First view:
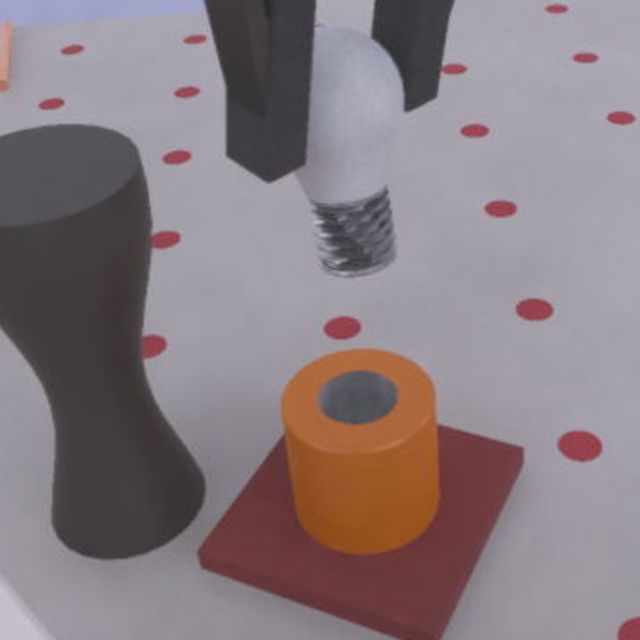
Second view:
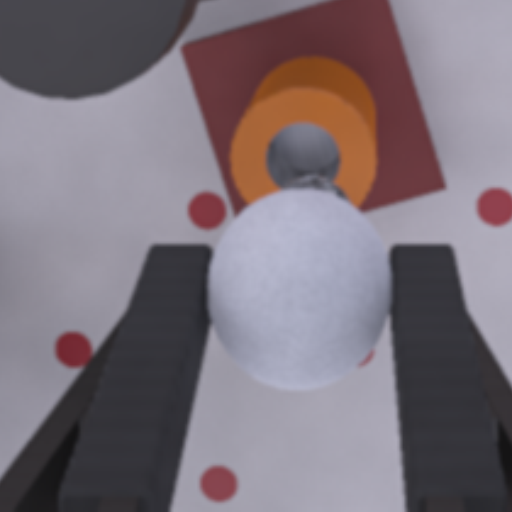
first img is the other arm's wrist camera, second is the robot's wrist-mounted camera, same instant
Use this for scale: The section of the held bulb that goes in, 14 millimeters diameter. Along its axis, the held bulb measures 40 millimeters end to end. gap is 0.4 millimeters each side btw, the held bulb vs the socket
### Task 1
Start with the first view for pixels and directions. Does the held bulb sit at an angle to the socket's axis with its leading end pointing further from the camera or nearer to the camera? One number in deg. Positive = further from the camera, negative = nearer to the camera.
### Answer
-7
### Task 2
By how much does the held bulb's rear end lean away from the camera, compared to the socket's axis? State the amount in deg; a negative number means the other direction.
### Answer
7
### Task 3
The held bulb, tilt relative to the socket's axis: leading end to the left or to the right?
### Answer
right
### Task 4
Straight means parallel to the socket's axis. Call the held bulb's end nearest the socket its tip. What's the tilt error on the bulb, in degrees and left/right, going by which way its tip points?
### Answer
4° right
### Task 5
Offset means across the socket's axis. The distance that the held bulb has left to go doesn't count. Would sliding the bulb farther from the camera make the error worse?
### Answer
Yes
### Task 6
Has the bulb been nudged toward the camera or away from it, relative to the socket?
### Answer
Away from it
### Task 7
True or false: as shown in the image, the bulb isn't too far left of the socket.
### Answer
True
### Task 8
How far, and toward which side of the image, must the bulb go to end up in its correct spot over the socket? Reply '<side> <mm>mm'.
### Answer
left 2.3mm
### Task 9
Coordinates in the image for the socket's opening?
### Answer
(358, 396)
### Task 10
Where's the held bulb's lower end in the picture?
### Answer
(358, 258)
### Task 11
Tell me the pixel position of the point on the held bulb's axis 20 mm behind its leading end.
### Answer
(340, 151)
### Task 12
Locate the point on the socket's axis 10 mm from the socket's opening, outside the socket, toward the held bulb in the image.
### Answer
(354, 355)
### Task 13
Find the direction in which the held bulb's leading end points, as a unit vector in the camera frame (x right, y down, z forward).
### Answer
[0.14, 0.86, 0.48]
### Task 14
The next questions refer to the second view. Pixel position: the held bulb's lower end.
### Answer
(312, 218)
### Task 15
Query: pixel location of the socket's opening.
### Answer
(303, 159)
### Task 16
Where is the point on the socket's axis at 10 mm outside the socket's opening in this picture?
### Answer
(298, 179)
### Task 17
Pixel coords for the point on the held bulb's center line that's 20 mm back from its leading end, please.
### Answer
(304, 260)
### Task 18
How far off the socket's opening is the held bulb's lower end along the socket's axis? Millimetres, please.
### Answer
28.5 mm
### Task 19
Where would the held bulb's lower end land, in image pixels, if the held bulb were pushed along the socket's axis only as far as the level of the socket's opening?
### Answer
(323, 156)
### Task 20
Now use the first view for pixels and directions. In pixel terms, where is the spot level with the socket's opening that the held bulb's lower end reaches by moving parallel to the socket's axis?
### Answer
(369, 383)
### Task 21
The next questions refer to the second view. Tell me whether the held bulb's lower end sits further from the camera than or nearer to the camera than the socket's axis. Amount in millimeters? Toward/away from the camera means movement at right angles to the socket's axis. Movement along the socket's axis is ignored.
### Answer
1.6 mm nearer
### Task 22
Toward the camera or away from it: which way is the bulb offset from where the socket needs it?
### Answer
Toward
